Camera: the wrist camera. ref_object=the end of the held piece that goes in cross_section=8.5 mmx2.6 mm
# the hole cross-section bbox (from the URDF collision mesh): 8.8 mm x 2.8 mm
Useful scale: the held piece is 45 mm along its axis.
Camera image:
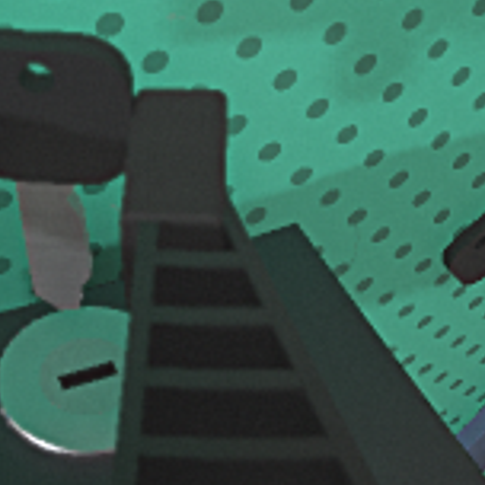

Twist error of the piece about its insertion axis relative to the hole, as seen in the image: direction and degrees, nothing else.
clockwise 25°
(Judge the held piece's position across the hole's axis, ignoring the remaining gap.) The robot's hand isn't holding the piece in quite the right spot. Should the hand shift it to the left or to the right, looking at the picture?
It should shift it to the right.
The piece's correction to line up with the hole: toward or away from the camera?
Away
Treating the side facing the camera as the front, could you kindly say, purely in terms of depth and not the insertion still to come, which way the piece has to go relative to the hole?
Toward the back
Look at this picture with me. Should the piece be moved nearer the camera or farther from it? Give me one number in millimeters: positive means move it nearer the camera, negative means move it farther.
-1.1 mm
